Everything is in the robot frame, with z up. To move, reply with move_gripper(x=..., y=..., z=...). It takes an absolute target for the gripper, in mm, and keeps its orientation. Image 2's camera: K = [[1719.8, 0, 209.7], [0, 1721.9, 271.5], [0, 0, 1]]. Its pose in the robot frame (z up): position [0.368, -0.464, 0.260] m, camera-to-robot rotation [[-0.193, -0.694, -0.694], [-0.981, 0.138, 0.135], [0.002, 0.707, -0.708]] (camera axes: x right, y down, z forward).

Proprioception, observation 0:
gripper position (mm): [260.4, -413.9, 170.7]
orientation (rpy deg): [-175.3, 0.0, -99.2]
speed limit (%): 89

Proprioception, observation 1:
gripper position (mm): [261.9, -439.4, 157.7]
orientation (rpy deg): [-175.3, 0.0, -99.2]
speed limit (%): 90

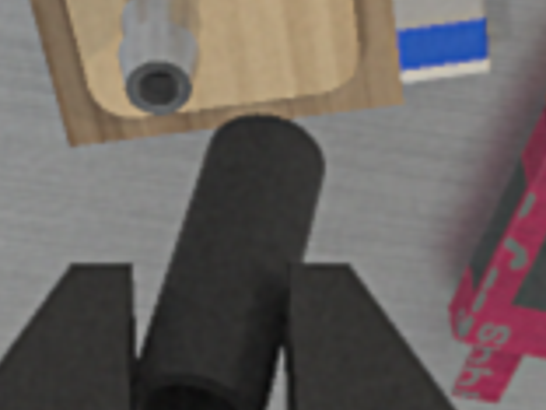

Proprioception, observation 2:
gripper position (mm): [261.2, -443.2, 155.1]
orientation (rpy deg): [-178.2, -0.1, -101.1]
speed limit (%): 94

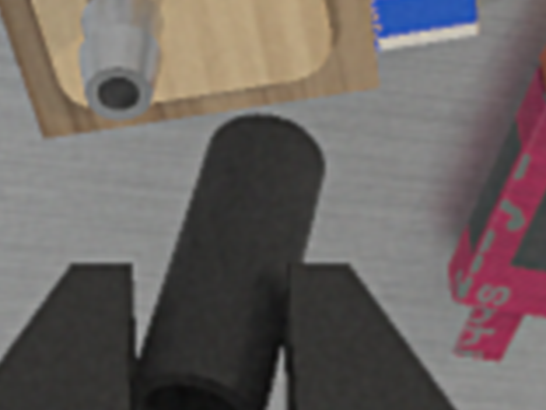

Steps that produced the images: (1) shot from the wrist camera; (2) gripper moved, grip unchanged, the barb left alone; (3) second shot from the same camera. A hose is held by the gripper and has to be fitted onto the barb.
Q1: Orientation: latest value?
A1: [-178.2, -0.1, -101.1]
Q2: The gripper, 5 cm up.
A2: move_gripper(x=261.2, y=-443.2, z=205.1)
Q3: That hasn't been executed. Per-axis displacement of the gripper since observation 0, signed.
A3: [0.8, -29.3, -15.6]
